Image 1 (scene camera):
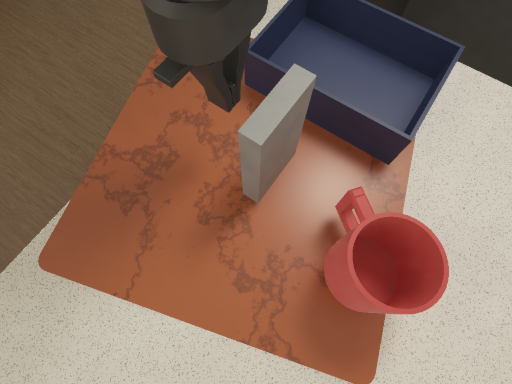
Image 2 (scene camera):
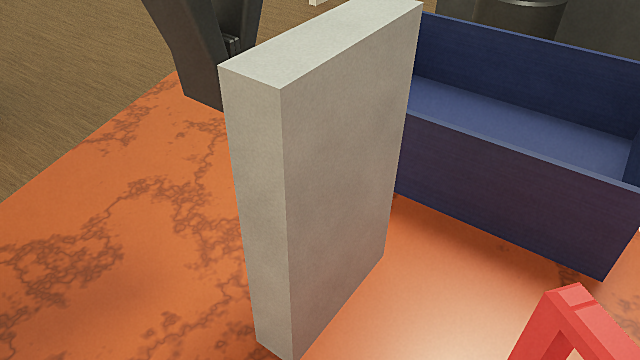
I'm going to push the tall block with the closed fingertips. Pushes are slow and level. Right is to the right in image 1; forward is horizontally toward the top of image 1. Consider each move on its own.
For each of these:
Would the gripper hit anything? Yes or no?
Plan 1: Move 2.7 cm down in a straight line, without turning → No
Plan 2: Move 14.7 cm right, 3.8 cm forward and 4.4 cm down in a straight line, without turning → Yes
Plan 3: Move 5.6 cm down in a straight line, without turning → No
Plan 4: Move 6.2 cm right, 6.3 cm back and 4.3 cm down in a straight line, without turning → Yes
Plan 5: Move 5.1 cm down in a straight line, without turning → No
